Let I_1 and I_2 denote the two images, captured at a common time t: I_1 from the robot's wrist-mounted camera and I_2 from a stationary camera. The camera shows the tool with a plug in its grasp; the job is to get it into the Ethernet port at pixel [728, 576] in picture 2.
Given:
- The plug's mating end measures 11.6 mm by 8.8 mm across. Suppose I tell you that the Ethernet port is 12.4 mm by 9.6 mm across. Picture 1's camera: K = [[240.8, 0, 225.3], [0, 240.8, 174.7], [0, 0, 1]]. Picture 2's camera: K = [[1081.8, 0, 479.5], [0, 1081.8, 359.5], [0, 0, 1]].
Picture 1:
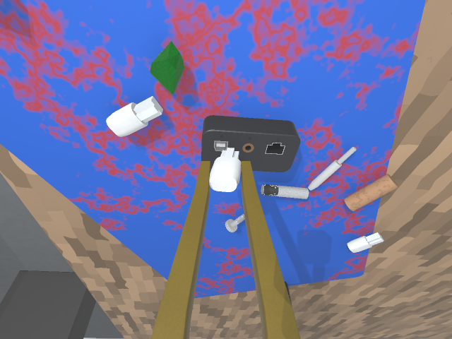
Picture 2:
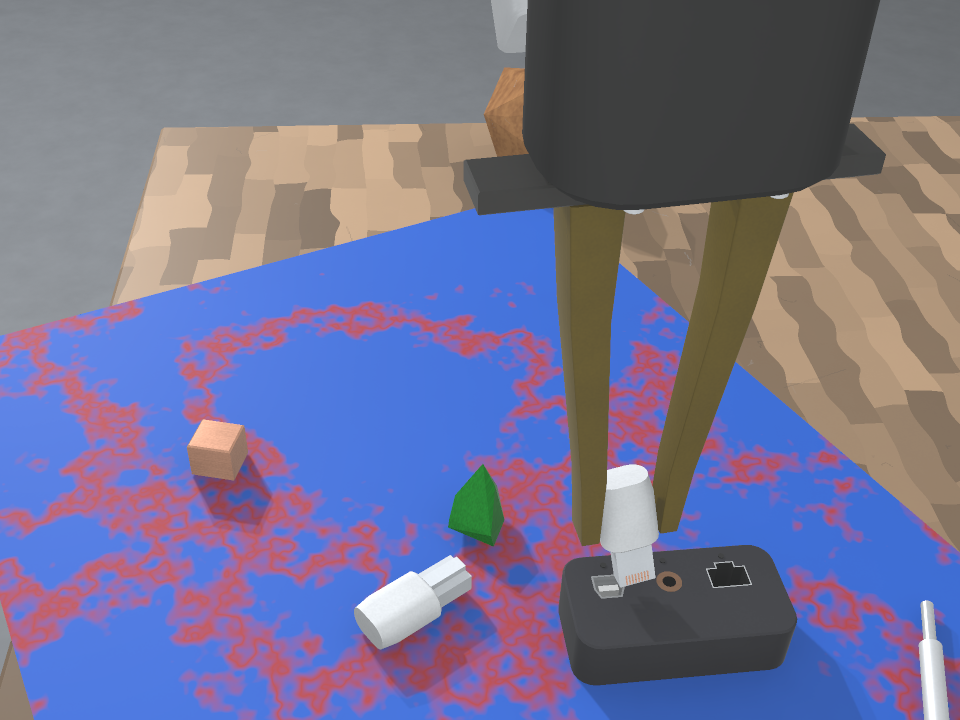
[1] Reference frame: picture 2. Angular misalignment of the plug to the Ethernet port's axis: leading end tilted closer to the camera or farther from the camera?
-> closer
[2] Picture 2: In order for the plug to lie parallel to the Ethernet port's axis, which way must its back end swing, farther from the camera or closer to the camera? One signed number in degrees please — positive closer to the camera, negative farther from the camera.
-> +7.8
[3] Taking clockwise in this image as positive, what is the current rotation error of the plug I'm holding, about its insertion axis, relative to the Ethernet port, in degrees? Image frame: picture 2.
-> -5.3°
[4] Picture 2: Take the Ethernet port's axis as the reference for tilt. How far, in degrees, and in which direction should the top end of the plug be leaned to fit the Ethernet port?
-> 14.5° to the right
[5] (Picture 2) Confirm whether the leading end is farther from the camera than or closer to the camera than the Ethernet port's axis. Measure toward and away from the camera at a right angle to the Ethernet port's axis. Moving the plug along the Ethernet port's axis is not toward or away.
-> closer
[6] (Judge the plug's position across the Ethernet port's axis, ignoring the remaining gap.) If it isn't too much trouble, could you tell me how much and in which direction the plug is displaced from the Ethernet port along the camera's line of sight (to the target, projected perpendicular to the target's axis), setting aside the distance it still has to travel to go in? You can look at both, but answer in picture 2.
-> 16 mm toward the camera
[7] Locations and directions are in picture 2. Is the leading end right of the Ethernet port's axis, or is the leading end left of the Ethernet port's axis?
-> left
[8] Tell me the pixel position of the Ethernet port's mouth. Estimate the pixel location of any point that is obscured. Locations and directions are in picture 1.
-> (275, 149)
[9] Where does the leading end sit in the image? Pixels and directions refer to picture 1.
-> (230, 154)
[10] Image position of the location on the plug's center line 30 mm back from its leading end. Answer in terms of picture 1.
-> (224, 176)
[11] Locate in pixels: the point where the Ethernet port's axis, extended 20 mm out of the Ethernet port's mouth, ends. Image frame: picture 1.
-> (279, 168)
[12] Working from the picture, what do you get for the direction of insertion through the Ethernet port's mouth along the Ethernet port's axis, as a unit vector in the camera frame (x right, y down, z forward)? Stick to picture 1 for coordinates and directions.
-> [-0.02, -0.71, 0.71]
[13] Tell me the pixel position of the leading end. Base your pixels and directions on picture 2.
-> (634, 577)
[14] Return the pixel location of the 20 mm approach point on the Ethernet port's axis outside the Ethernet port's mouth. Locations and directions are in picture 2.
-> (739, 534)
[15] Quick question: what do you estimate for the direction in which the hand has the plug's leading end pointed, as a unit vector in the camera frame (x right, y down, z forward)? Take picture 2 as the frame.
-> [0.17, 0.88, 0.45]
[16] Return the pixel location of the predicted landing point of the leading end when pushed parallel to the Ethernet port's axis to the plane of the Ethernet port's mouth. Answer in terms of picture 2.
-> (632, 590)
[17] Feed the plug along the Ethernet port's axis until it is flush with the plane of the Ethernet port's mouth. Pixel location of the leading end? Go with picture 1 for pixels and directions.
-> (230, 149)
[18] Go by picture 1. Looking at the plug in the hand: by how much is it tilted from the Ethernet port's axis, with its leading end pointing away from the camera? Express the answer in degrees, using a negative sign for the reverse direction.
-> +15.4
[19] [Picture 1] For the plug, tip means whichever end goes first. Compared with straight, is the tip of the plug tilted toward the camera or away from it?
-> The tip is tilted 15.4° away from the camera.
